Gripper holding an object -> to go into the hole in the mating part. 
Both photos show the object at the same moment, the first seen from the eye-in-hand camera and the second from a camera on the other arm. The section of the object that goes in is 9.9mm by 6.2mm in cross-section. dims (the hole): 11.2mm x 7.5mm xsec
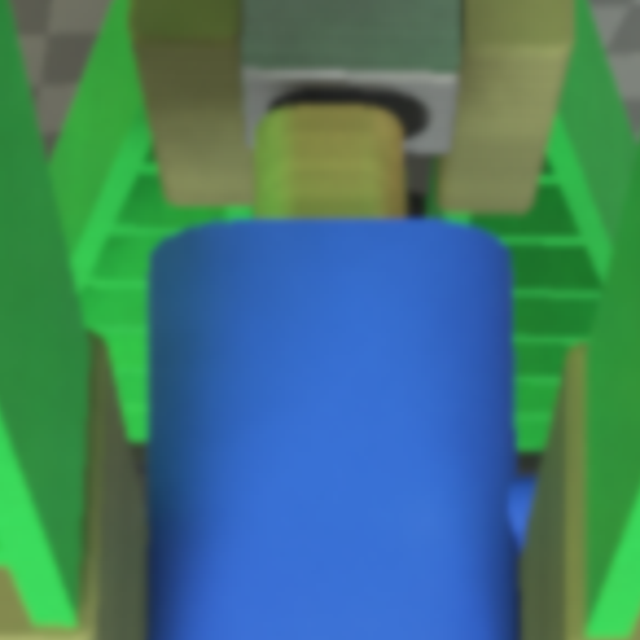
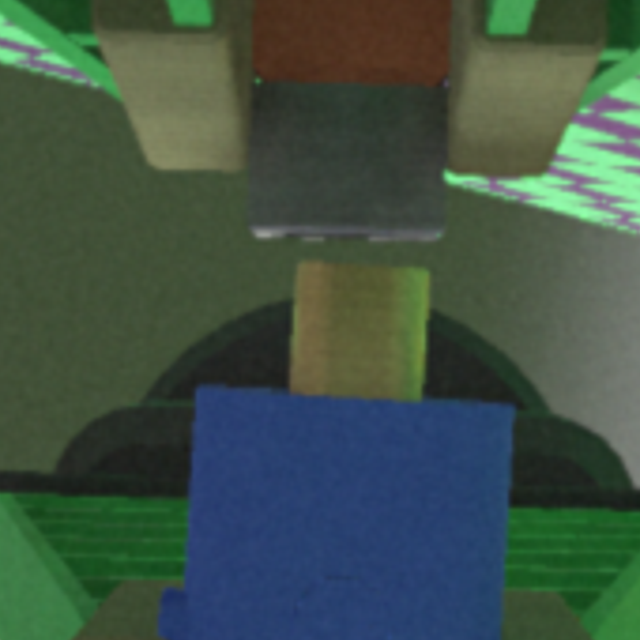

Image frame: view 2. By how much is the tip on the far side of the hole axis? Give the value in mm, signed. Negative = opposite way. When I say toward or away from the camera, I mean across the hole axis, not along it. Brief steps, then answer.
View 2: tip at (363, 266), hole at (346, 236)
View 1: tip at (328, 127), hole at (349, 116)
Let g be the gap along the axis, d the offset away from view 2's camera, and s the offset to the right in view 2
s ≈ 1.3 mm
In view 2 it looks 2.2 mm out along the axis: 1.0 g + 0.04 d = 2.2
In view 1 it looks 0.8 mm out along the axis: 0.88 g - 0.47 d = 0.8
Solving: g = 2.1 mm, d = 2.2 mm
Answer: 2.2
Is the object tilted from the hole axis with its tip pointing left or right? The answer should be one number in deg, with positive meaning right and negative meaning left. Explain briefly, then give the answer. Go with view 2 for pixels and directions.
Tip at (363, 266)
20 mm back along its center line: (347, 533)
If it were straight, that would be at (355, 533)
The difference has a component of 8.3 px left
At about 13.4 px/mm, that's 8.3 / 13.4 = 0.6 mm
Its back end leans asin(0.6 / 20) = 2° that way, so its tip points right
Answer: 2
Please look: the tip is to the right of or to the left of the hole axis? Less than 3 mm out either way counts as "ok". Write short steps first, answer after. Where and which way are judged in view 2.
Tip at (363, 266), hole at (346, 236)
Gap along the axis ≈ 2.1 mm
Pushed straight in, it lands at (364, 238)
Its miss has a component of 18.0 px right
Scale that way ≈ 13.41 px/mm
Offset = 18.0 / 13.41 = 1.3 mm
Answer: ok
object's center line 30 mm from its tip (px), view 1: (333, 561)
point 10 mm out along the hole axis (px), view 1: (346, 254)
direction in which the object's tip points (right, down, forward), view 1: [-0.01, -0.98, 0.21]
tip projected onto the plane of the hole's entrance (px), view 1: (329, 99)
